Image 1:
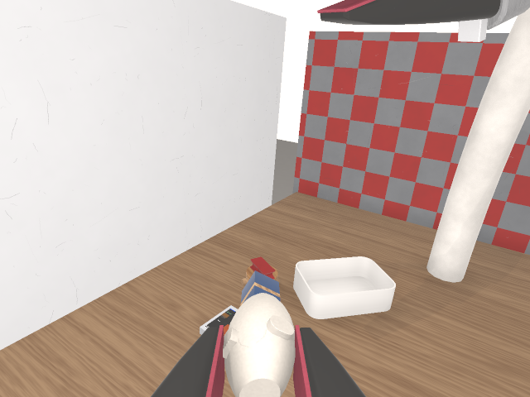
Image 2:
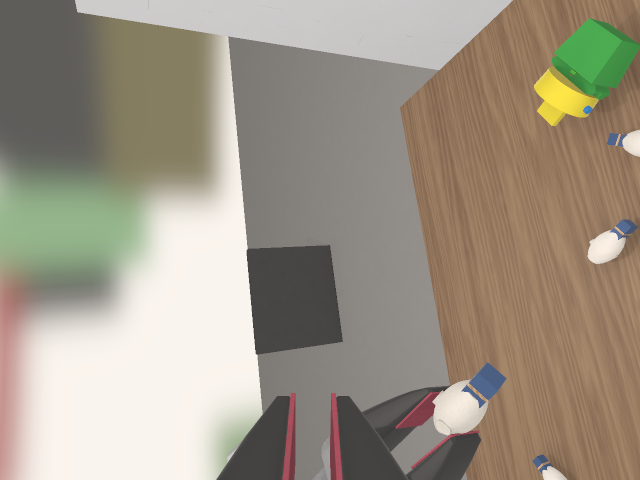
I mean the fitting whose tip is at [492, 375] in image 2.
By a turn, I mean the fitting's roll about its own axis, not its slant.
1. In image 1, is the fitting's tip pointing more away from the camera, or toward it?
away

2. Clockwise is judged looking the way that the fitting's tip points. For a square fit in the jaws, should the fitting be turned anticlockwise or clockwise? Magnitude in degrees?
anticlockwise, 29.1 deg
